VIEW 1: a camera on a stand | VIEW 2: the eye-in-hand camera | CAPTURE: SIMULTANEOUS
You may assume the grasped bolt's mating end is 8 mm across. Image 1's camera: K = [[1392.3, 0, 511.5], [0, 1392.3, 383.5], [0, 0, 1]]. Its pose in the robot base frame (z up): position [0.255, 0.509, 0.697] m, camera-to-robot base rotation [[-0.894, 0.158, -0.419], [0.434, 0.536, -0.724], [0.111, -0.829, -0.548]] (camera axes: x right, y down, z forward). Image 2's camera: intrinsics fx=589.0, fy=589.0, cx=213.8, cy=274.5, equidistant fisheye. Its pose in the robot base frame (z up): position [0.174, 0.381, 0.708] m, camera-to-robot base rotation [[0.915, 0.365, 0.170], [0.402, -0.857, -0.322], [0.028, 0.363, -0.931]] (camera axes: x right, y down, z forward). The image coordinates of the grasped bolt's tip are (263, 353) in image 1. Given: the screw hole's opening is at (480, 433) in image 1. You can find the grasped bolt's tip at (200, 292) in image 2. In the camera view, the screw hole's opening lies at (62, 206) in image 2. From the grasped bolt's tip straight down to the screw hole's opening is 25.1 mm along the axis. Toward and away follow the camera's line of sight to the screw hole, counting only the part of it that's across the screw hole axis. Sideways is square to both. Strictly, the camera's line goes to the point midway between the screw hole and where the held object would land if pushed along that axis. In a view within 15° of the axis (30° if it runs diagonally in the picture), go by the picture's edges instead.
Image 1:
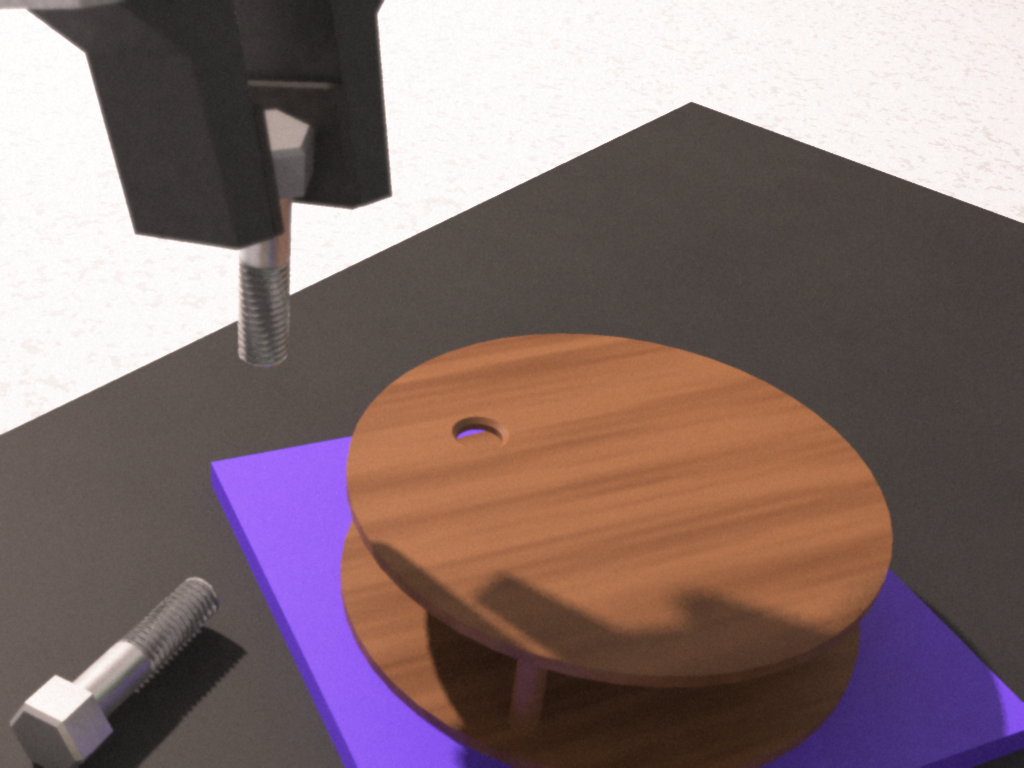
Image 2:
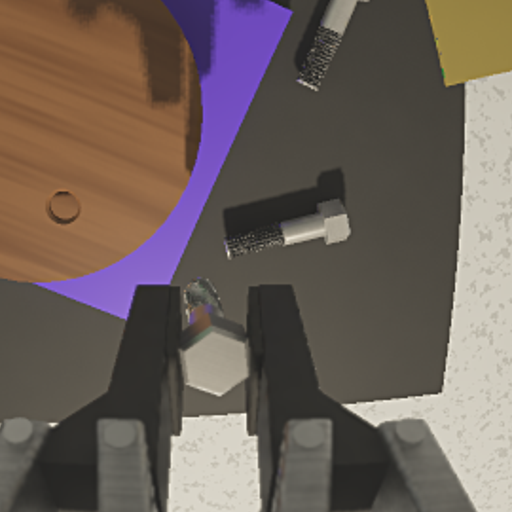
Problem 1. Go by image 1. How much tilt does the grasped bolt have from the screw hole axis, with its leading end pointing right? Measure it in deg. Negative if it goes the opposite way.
-1

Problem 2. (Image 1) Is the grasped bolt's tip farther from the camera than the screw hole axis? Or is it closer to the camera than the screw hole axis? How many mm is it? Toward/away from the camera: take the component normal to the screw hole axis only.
Closer, 17.4 mm

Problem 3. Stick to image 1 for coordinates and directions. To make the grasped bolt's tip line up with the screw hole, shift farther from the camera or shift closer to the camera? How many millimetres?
Farther, 17.4 mm

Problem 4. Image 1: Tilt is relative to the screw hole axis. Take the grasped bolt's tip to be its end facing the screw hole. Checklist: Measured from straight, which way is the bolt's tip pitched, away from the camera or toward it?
The tip is pitched 6° away from the camera.

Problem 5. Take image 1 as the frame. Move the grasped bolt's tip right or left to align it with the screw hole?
Right
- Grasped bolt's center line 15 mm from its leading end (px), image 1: (264, 275)
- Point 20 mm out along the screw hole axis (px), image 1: (491, 339)
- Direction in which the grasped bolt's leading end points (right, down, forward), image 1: [-0.12, 0.77, 0.63]
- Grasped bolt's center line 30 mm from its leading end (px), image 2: (211, 341)
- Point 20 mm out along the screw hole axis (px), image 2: (45, 227)
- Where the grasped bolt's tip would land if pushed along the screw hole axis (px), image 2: (199, 258)
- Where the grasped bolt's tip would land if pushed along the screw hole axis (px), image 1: (261, 478)

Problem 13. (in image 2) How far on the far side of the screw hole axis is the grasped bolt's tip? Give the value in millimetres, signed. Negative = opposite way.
0.9

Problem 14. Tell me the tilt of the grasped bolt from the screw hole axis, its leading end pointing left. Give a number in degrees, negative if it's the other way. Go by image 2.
2

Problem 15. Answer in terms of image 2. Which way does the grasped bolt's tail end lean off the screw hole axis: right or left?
Right
